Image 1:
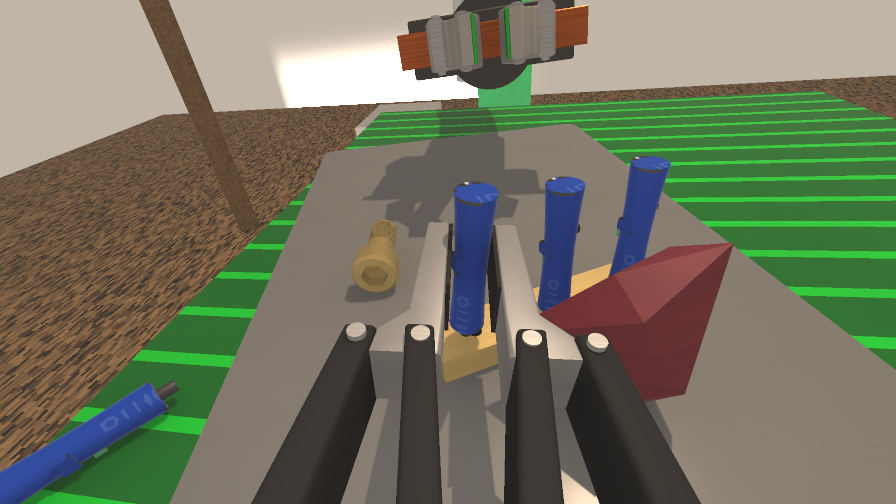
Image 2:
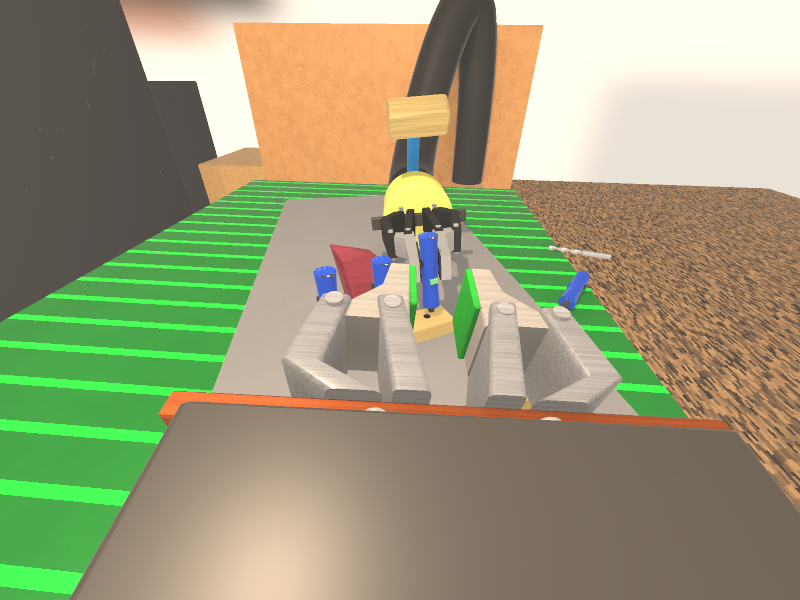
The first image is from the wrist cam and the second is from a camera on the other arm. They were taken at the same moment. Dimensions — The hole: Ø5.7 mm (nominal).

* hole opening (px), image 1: (475, 331)
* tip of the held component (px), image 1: (465, 332)
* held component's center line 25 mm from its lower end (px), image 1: (469, 286)
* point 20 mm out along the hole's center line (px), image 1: (473, 294)
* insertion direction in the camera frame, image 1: [0.09, 0.82, 0.57]
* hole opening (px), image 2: (426, 316)
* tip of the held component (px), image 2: (431, 310)
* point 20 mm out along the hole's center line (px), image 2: (428, 295)
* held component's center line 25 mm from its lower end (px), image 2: (430, 283)
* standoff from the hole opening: 3 mm
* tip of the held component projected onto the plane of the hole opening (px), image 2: (431, 313)
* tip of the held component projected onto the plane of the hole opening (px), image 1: (466, 337)
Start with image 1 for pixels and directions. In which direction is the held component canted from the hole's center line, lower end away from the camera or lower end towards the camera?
away
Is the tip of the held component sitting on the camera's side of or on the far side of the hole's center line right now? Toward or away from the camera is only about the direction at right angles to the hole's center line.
camera's side
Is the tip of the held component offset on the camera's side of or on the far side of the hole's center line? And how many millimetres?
3 mm to the camera's side
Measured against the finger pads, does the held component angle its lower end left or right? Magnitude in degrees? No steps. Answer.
0°
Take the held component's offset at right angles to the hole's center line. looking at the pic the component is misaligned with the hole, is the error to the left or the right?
to the left
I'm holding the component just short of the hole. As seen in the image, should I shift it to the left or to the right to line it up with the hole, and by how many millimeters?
To the right, 4 mm
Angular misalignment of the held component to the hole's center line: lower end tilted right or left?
left
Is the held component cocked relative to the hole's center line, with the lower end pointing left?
yes
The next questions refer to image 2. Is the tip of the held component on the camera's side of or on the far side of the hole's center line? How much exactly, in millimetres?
4 mm to the far side
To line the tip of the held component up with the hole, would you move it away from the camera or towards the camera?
towards
